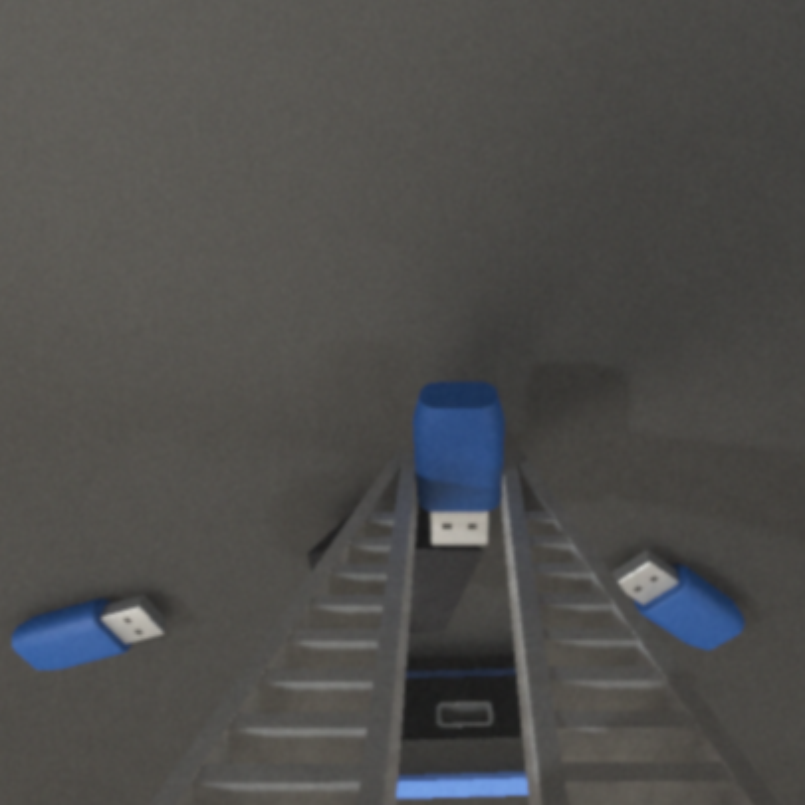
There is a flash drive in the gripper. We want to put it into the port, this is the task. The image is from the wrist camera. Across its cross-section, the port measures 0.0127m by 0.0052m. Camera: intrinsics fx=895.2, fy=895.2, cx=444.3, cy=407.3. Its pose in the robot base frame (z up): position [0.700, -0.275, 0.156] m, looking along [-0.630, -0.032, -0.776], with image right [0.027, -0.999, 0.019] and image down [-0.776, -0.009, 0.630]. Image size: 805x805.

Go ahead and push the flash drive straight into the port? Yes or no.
No. Move the flash drive 0.9 mm to the right. Then guide it straight in.
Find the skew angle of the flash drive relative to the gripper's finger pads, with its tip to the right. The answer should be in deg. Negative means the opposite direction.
0
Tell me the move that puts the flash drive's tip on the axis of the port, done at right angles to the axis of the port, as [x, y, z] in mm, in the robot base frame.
[0.0, -0.8, 0.0]
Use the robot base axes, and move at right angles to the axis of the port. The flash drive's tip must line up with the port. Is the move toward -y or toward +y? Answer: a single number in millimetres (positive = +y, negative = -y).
-0.8
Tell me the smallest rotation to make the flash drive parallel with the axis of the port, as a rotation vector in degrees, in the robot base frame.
[0, 0, 0]
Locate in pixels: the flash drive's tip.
[459, 536]
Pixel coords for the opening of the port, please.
[464, 714]
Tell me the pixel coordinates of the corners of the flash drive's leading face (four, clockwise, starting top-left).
[432, 529], [487, 529], [488, 544], [431, 545]
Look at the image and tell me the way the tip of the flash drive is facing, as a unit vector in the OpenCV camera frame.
[0.02, 0.78, 0.63]
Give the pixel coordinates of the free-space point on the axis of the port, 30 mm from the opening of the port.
[464, 644]
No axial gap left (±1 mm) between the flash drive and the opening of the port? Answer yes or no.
No
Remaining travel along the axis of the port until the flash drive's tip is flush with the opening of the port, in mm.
67.9 mm
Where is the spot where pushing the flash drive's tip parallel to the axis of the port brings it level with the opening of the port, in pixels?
[461, 714]
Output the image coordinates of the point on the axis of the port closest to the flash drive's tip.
[463, 536]
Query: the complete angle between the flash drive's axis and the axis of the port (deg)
0
